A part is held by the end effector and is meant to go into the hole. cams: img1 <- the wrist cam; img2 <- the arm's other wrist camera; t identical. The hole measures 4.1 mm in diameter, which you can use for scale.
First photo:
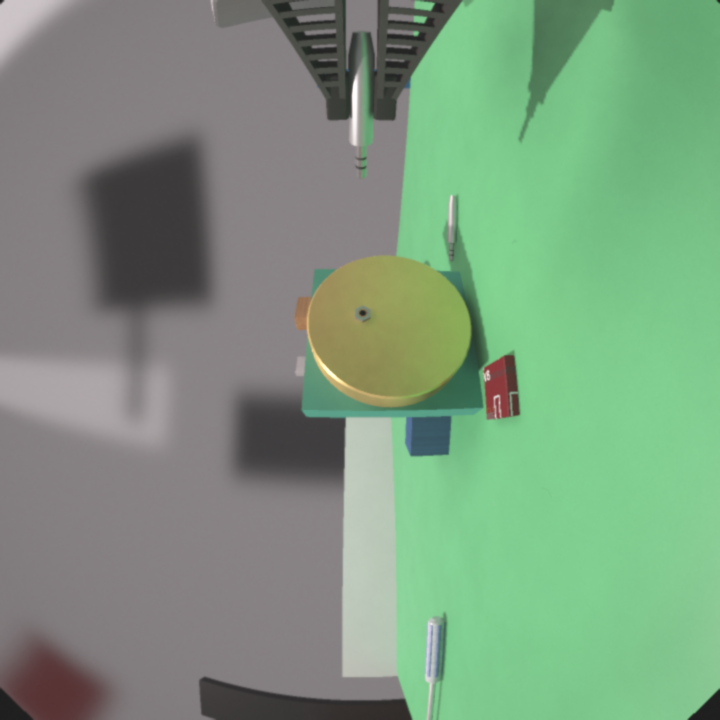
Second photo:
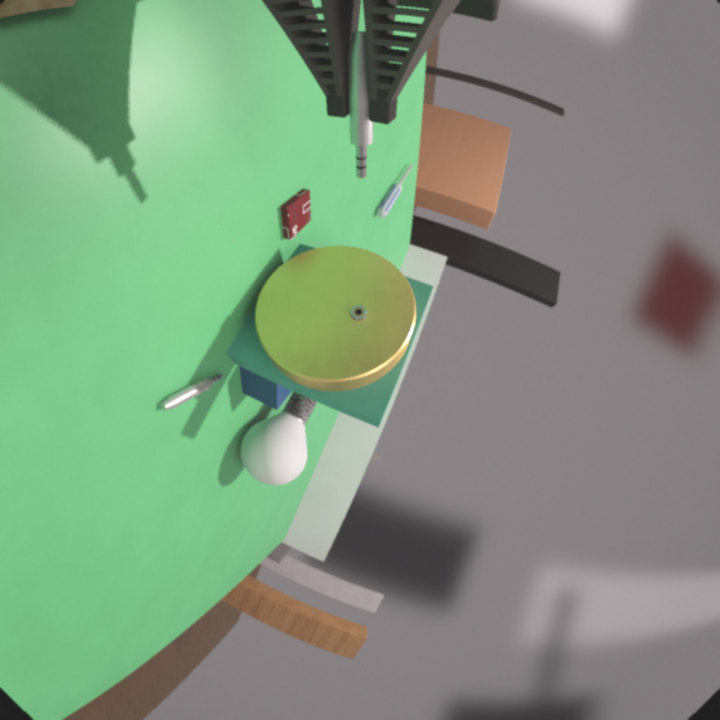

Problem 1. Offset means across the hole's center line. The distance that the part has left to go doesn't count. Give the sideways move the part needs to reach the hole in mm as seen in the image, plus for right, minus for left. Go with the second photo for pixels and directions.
-1 mm

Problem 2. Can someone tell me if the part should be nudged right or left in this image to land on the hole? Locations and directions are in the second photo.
It should be nudged left.
